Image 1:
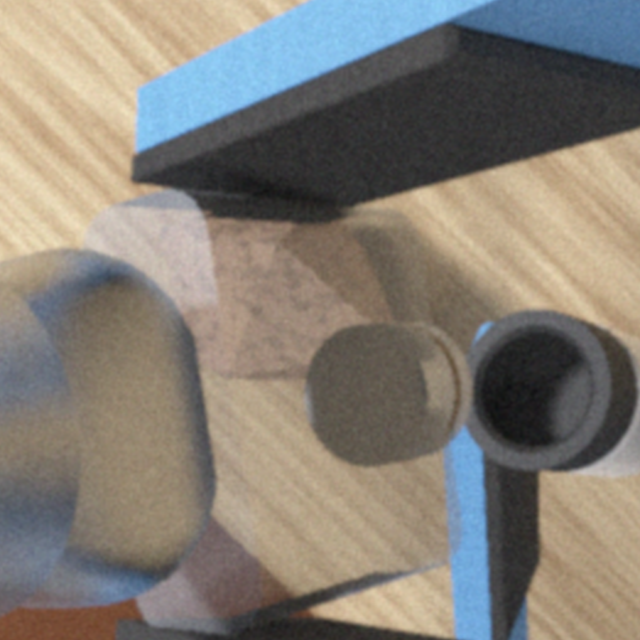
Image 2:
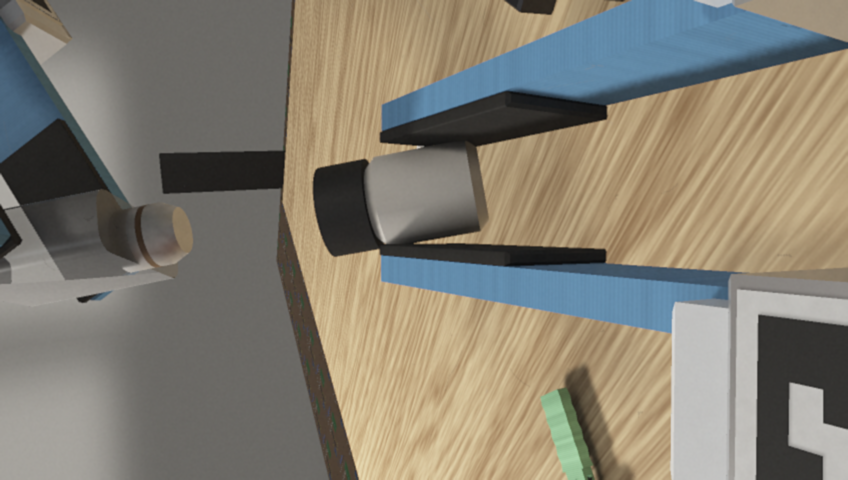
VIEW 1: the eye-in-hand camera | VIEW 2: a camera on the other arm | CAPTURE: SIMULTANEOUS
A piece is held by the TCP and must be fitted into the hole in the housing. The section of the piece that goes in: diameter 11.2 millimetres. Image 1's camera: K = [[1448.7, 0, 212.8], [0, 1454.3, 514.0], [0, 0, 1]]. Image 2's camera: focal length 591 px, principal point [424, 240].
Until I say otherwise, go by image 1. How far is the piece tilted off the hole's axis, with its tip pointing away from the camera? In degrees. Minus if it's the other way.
-1
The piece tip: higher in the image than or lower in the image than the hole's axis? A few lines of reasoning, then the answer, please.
Tip at [426, 388], hole at [531, 389]
Gap along the axis ≈ 26.0 mm
Pushed straight in, it lands at [543, 409]
Its miss has a component of 17.5 px toward the bottom of the picture
Scale that way ≈ 10.24 px/mm
Offset = 17.5 / 10.24 = 1.7 mm
So: Lower
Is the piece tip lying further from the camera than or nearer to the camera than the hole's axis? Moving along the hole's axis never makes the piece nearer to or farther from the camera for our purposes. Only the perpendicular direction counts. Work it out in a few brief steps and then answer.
Image 1: tip at [426, 388], hole at [531, 389]
Image 2: tip at [183, 229], hole at [328, 212]
Let g be the gap along the axis, d the offset away from image 1's camera, and s the offset downward in image 1
s ≈ 1.7 mm
In image 1 it looks 8.4 mm out along the axis: 0.38 g + 0.92 d - 0.01 s = 8.4
In image 2 it looks 25.5 mm out along the axis: 0.97 g + 0.26 s = 25.5
Solving: g = 25.8 mm, d = -1.5 mm
So: Nearer
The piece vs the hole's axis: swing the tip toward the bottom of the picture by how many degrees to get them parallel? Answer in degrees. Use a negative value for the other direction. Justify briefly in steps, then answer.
Tip at [426, 388]
30 mm back along its center line: [214, 413]
If it were straight, that would be at [227, 353]
The difference has a component of 61.6 px toward the bottom of the picture
At about 15.05 px/mm, that's 61.6 / 15.05 = 4.1 mm
Its back end leans asin(4.1 / 30) = 8° that way, so its tip points toward the top of the picture
So: 8
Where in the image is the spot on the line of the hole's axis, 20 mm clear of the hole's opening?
[444, 371]
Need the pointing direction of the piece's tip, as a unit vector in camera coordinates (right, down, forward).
[0.59, -0.12, 0.79]
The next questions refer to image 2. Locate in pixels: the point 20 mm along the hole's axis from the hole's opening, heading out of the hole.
[220, 232]
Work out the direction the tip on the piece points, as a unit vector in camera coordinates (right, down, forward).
[0.98, -0.20, 0.02]
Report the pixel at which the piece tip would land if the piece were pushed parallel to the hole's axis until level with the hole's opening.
[323, 203]
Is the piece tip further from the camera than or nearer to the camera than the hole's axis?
Nearer
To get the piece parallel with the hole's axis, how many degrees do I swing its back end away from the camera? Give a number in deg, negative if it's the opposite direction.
8
